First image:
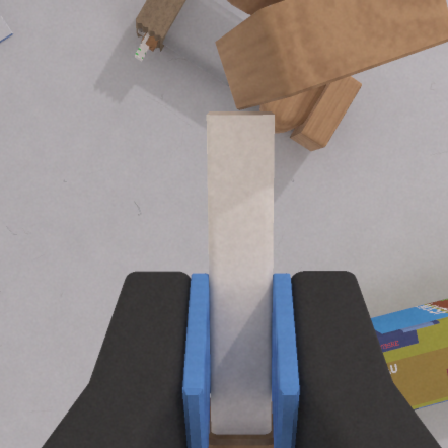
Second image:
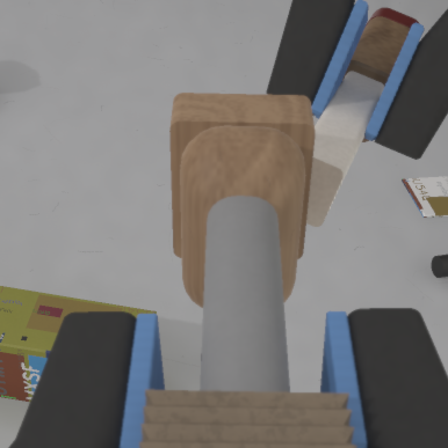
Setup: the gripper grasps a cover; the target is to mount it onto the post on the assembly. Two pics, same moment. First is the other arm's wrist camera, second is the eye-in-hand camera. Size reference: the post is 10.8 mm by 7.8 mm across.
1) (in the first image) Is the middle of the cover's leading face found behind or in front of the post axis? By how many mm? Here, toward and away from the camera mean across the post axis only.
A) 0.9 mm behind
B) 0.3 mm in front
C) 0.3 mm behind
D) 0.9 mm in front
D
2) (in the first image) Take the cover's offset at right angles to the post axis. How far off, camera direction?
0.9 mm too close to the camera.
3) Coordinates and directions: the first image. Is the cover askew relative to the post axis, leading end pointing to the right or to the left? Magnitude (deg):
18° right
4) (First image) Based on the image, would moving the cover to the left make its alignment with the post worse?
No
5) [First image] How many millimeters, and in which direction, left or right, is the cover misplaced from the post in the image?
11.0 mm, right
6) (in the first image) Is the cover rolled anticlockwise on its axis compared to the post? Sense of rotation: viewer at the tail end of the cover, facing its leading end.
Yes
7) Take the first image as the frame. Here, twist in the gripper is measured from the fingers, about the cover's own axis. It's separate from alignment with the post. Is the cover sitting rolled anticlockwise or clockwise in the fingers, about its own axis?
Clockwise
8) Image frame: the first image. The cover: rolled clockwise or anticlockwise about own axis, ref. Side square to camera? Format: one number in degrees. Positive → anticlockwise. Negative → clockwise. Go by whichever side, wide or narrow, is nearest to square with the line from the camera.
22
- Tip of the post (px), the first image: [240, 112]
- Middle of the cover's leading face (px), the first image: [335, 78]
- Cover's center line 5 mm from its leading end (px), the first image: [323, 34]
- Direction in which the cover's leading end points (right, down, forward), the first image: [0.32, 0.91, 0.26]
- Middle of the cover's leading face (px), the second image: [240, 164]
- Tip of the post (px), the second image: [309, 191]
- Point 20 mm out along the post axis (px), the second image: [275, 253]
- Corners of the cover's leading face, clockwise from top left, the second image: [172, 91], [311, 94], [299, 228], [176, 225]
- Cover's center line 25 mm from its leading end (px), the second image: [241, 264]
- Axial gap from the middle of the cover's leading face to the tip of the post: 3.9 mm
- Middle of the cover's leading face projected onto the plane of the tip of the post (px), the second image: [247, 154]
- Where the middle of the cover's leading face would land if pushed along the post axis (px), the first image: [334, 113]
